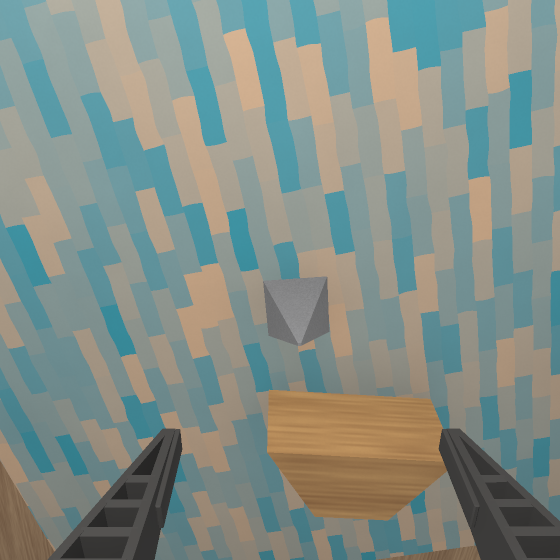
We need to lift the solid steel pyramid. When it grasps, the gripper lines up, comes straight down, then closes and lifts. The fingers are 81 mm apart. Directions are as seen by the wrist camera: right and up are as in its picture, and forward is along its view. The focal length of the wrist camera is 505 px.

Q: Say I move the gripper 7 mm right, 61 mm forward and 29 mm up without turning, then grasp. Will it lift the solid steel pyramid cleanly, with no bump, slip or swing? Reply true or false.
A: true

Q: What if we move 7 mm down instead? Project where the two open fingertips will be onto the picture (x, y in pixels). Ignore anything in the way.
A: (181, 461) and (439, 461)

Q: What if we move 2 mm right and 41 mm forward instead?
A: (206, 406) and (411, 405)

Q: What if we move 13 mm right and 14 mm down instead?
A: (224, 483) and (482, 483)

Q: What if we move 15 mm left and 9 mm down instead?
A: (135, 467) and (393, 467)

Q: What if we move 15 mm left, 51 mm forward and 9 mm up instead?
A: (169, 378) and (365, 378)

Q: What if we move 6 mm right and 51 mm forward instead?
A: (221, 399) and (416, 399)
